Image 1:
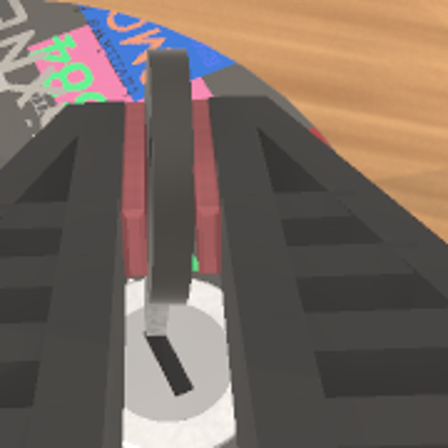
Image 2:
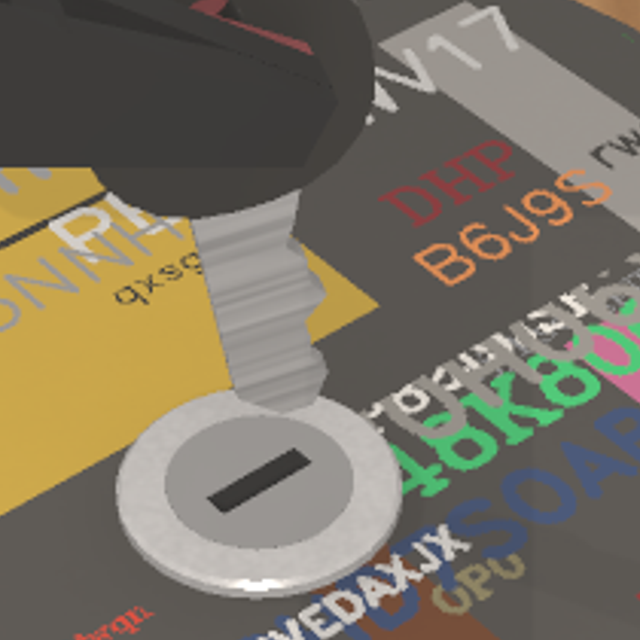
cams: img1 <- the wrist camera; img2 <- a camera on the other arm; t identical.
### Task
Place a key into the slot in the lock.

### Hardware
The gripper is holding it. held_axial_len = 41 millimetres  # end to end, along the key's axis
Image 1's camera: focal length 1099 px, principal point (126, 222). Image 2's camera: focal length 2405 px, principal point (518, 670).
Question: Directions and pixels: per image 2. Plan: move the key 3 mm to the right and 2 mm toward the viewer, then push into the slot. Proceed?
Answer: No. That move goes the wrong way. Swing the key's top 7 degrees to the right and 6 degrees away from the viewer, pivoting on its tip. Twist it 23 degrees anticlockwise, as seen from its top. Shift the key 3 mm to the left and 2 mm toward the viewer. Then push it straight in.
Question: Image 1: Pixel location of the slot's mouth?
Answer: (168, 360)
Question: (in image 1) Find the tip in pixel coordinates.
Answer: (153, 306)
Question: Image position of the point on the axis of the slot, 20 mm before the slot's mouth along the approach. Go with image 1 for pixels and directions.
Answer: (163, 268)
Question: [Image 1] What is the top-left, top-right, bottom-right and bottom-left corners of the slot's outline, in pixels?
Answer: (142, 332), (160, 324), (194, 389), (175, 397)
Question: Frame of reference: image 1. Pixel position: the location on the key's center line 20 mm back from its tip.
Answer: (161, 231)
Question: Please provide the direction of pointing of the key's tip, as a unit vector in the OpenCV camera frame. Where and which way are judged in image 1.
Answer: [-0.01, 0.40, 0.92]
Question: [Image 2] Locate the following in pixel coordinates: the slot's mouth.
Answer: (259, 480)
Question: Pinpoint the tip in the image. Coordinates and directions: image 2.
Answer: (294, 399)
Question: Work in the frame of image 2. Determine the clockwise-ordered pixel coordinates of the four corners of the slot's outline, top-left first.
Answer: (205, 498), (294, 447), (312, 463), (223, 515)
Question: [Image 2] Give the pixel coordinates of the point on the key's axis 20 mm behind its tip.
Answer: (249, 205)
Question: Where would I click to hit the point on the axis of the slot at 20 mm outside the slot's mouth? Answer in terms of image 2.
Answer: (249, 275)
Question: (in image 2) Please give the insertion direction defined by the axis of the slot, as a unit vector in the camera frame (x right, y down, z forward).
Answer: [-0.05, 0.65, 0.76]
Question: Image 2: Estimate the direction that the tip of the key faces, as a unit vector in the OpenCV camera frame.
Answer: [0.07, 0.56, 0.82]
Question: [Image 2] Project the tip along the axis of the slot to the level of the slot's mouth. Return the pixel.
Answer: (296, 460)
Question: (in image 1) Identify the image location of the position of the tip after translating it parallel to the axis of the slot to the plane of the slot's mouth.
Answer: (155, 333)
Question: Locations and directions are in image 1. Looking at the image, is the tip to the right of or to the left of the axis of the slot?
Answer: Left
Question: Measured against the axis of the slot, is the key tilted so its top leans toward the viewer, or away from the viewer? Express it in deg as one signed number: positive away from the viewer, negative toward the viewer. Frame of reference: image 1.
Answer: -9
